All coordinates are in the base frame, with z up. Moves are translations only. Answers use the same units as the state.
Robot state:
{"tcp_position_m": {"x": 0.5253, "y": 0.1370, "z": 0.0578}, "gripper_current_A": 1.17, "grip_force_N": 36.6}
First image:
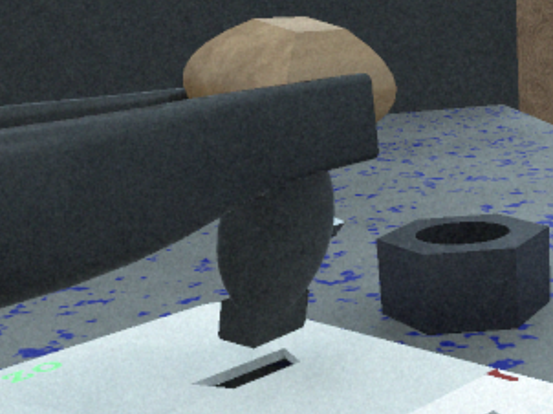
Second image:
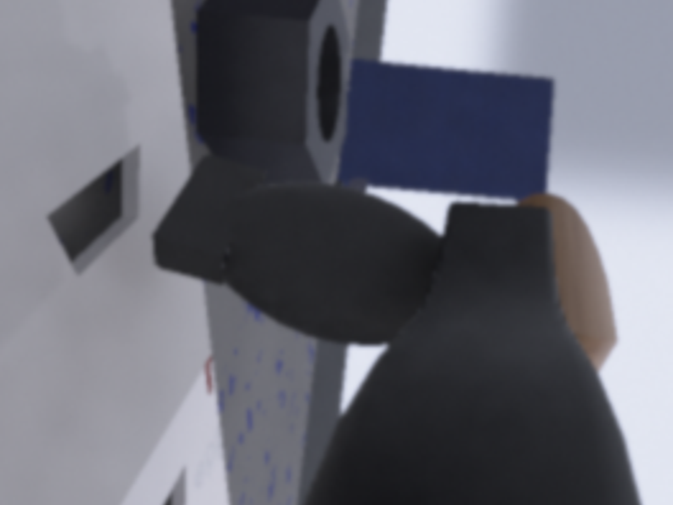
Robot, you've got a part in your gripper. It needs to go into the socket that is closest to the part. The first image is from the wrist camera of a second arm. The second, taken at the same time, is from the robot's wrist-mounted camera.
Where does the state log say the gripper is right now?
{"x": 0.5253, "y": 0.1370, "z": 0.0578}
